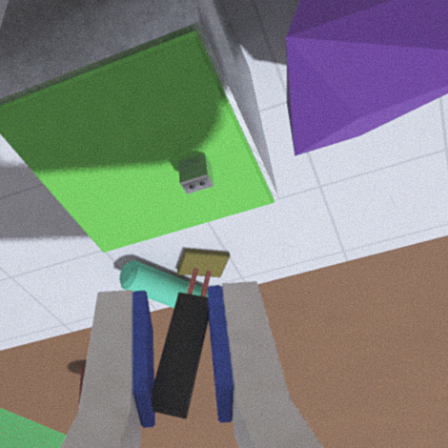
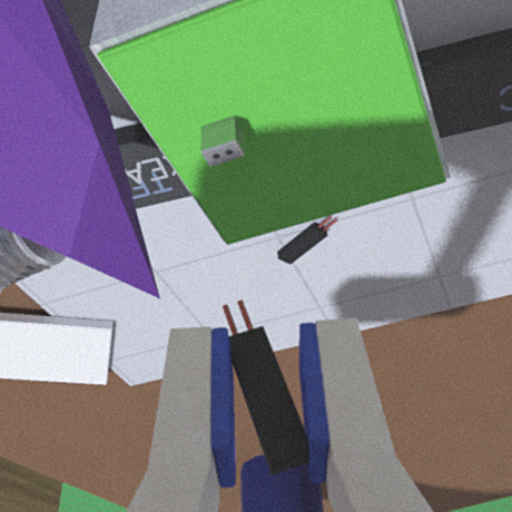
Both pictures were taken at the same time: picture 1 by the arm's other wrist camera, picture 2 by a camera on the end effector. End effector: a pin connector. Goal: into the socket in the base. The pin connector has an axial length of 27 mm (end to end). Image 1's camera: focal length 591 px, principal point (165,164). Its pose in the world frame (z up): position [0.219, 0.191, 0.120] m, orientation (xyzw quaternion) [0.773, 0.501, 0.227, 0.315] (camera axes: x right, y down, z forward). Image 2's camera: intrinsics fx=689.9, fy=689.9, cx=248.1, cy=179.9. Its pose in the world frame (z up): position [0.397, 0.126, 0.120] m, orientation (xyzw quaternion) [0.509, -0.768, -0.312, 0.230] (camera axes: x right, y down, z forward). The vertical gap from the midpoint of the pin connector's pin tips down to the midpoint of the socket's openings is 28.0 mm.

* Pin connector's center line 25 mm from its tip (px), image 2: (286,447)
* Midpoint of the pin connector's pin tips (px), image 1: (202,270)
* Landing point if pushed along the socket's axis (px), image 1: (192,165)
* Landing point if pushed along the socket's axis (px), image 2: (229,180)
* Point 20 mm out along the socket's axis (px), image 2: (223,239)
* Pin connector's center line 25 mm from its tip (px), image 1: (171,397)
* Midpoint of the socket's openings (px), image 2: (222,155)
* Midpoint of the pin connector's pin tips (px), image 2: (232,303)
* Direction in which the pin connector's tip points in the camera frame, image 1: [0.24, -0.70, 0.67]
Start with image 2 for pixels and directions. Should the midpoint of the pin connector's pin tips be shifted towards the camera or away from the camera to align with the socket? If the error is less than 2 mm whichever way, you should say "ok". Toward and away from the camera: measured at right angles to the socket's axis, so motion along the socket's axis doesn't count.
Towards
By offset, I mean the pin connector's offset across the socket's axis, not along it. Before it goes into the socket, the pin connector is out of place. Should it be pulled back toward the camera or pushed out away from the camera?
Pulled back
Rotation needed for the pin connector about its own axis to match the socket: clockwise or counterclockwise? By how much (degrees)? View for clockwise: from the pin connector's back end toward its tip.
Counterclockwise, 19°
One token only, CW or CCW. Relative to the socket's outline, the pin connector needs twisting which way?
CCW
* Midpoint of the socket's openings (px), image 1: (197,185)
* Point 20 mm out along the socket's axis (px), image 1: (204,256)
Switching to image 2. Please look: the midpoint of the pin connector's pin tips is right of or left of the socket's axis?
Right
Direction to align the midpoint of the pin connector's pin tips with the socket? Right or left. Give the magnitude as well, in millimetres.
Left, 1.2 mm
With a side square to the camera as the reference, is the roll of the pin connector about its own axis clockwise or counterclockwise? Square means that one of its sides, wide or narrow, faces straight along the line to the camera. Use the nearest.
Clockwise
